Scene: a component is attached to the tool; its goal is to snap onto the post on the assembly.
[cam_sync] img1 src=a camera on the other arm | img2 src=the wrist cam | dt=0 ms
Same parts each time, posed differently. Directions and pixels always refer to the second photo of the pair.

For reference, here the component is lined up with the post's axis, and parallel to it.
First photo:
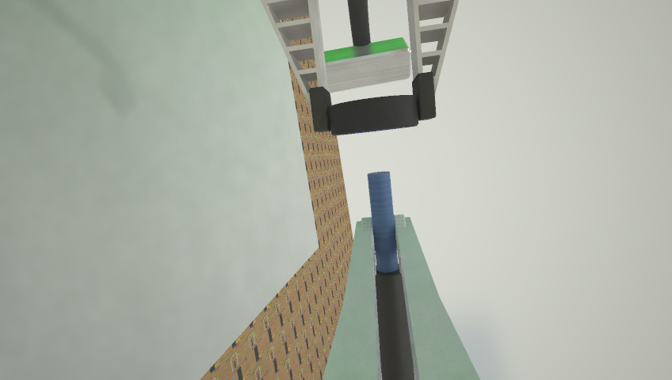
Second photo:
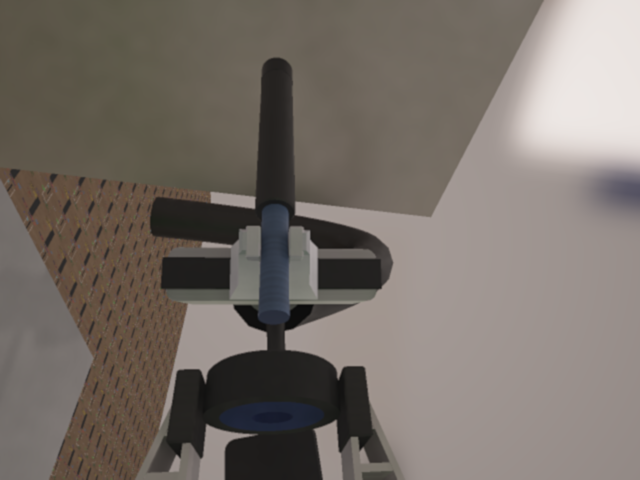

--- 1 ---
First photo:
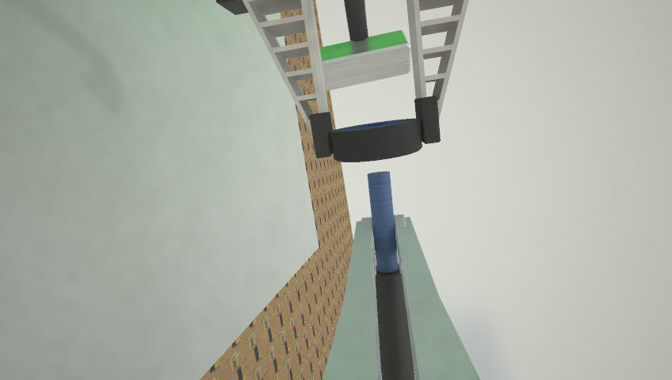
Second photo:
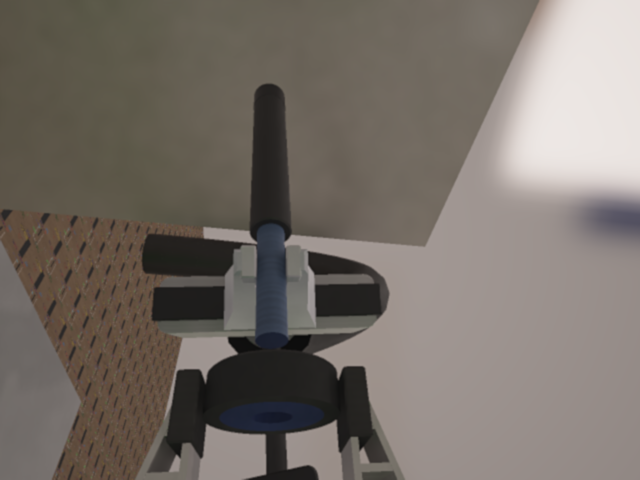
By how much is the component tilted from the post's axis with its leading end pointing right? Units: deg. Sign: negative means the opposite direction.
1
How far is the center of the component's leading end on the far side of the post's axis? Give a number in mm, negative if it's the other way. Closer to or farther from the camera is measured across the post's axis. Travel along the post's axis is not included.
4.0
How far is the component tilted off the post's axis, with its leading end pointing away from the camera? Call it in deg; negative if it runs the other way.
-5
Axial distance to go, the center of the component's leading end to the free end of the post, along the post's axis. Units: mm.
8.6 mm

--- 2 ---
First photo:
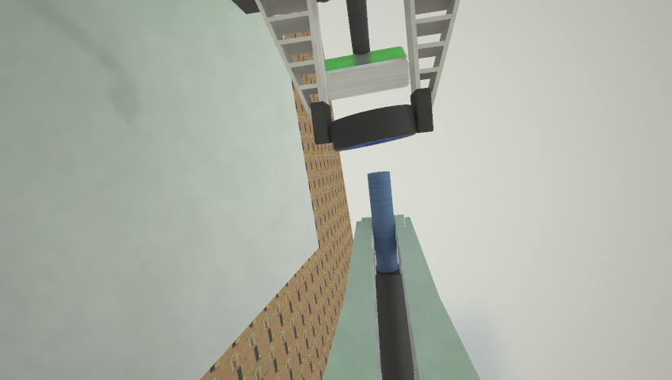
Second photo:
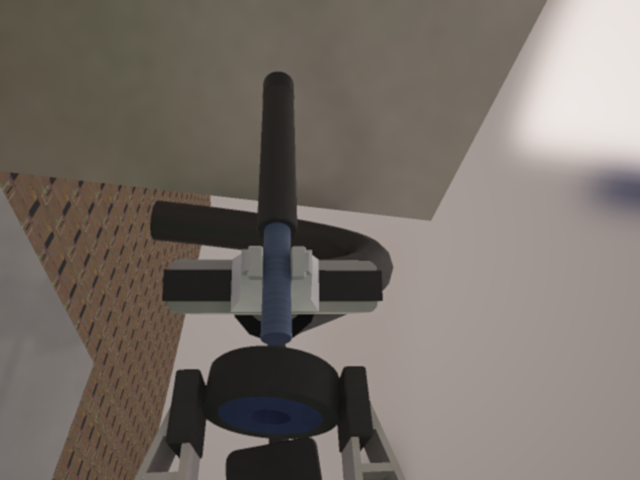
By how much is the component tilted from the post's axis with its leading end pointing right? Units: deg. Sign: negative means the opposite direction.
6
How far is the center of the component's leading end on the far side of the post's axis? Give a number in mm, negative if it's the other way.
-4.2
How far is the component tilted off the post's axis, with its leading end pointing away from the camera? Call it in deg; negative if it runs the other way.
4
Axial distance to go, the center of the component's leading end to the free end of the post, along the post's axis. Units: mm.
13.0 mm

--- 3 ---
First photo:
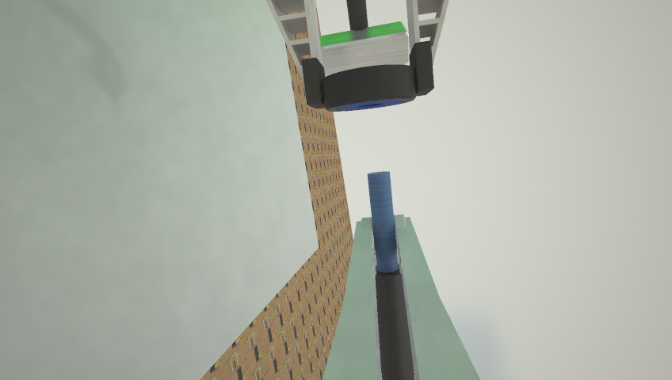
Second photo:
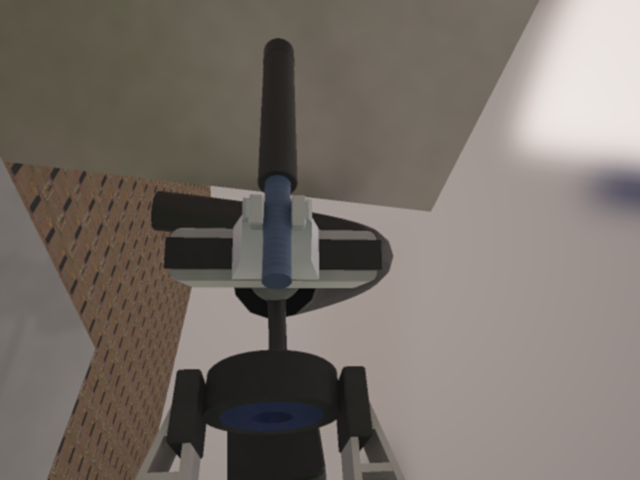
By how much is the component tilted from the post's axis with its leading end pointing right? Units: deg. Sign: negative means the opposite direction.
0
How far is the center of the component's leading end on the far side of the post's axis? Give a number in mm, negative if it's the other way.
4.5
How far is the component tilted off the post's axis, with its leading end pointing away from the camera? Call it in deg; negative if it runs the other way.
0
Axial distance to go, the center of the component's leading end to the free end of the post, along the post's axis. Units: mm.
28.7 mm

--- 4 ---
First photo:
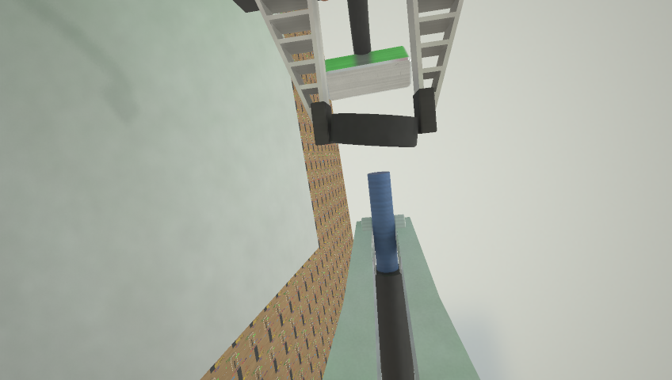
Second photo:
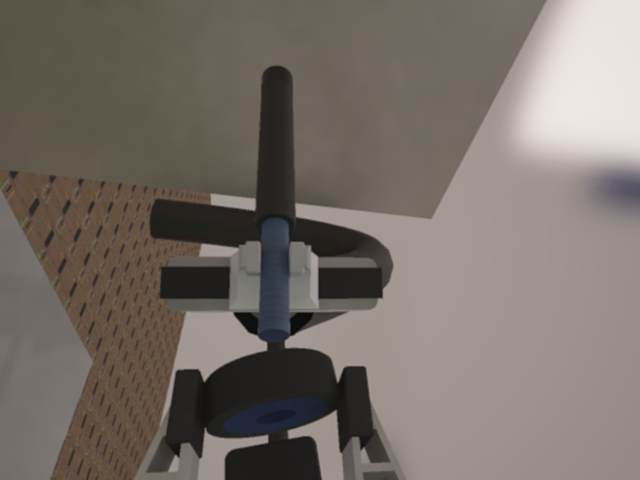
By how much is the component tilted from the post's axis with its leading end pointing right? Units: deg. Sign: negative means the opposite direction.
-9
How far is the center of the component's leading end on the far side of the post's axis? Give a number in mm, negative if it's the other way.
-1.3
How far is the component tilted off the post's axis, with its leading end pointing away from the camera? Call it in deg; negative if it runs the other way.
0
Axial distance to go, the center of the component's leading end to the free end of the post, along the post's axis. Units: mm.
12.5 mm
